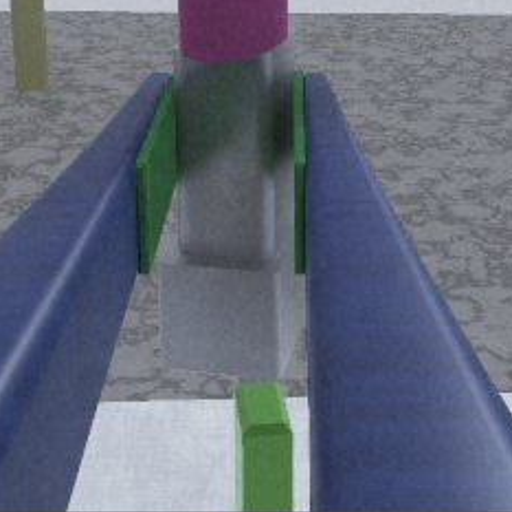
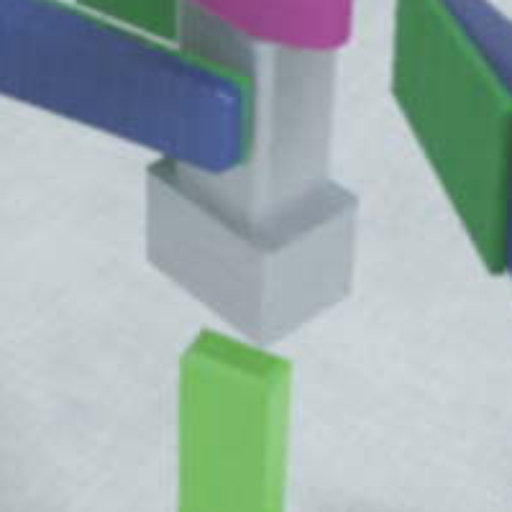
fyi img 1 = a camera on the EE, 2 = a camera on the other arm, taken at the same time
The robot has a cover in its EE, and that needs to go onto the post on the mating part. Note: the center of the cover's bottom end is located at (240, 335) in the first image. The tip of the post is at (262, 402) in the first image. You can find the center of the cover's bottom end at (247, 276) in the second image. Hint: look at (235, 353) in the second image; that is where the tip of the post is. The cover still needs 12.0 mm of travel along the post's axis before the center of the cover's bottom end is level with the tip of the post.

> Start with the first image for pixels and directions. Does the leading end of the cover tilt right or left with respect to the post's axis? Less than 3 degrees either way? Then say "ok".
ok

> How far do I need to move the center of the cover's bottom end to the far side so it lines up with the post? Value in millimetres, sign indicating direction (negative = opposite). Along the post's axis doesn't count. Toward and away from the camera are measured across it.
0.5

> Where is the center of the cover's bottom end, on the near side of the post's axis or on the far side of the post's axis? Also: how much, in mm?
near side, 0.5 mm

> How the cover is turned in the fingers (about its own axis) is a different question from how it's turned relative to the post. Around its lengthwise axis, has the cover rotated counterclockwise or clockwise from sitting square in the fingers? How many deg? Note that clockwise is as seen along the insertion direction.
clockwise, 12 degrees

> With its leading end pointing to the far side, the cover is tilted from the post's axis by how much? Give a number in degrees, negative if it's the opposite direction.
0

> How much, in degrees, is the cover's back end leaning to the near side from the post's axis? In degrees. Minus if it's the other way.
0

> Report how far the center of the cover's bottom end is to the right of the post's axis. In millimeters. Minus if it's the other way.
-3.3

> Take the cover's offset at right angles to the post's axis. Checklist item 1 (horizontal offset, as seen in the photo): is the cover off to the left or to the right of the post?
Left

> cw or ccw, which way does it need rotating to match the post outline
ccw
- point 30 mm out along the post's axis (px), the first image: (260, 224)
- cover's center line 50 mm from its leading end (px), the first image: (235, 15)
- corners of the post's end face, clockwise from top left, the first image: (242, 384), (274, 381), (283, 422), (249, 425)
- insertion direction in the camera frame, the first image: [0.00, 0.97, 0.26]
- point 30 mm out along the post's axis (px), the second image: (241, 189)
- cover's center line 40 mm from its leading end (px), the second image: (256, 41)
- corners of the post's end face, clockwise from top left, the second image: (207, 328), (281, 356), (265, 379), (190, 350)
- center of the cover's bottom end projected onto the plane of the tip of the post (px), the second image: (245, 338)
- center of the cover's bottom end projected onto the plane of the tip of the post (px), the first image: (241, 404)

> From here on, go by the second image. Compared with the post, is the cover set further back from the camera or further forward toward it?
Further back

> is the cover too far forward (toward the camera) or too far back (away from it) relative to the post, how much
too far back, 3.1 mm
